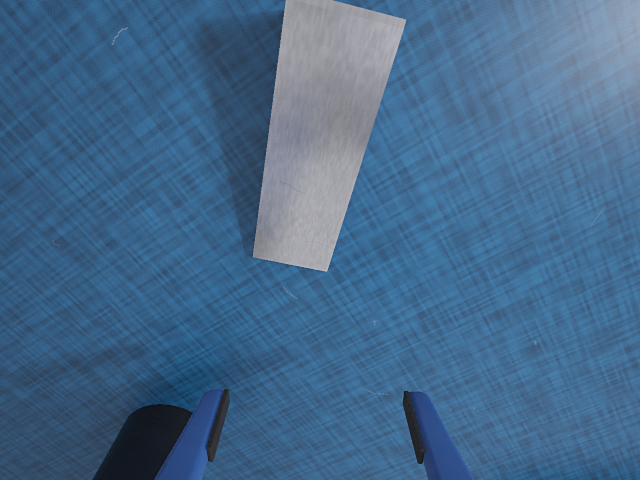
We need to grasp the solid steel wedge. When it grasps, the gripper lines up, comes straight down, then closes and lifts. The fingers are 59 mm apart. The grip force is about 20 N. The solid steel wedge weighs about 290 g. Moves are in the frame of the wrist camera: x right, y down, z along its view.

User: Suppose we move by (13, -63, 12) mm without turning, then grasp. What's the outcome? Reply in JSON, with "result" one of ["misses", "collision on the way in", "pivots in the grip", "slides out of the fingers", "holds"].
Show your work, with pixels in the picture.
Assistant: Open fingertips: (271, 213) and (429, 215)
Their height above the table: 3 mm
Way in: a finger hits the solid steel wedge at (267, 211).
Answer: {"result": "collision on the way in"}
